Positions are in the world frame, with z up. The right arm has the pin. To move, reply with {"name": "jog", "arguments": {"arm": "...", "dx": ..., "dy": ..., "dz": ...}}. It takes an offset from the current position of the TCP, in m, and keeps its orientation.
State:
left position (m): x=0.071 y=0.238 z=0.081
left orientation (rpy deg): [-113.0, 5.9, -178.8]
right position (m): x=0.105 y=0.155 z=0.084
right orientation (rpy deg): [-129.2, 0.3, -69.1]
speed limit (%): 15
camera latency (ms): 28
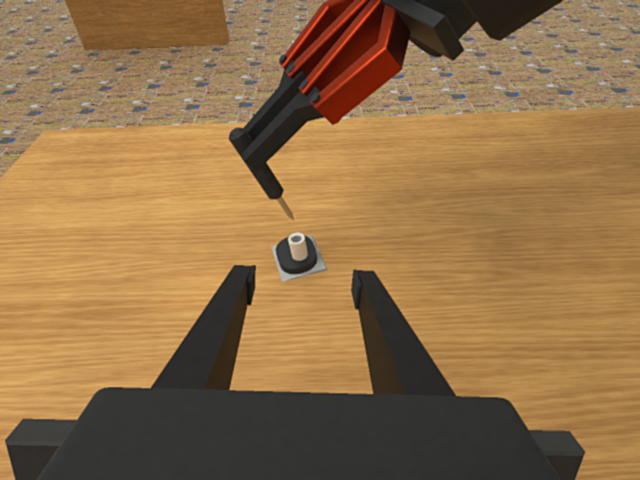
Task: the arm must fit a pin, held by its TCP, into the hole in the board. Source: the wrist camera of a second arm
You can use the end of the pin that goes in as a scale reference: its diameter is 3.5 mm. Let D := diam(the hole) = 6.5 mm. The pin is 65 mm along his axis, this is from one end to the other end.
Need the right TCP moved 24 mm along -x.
{"name": "jog", "arguments": {"arm": "right", "dx": -0.024, "dy": 0.000, "dz": 0.000}}
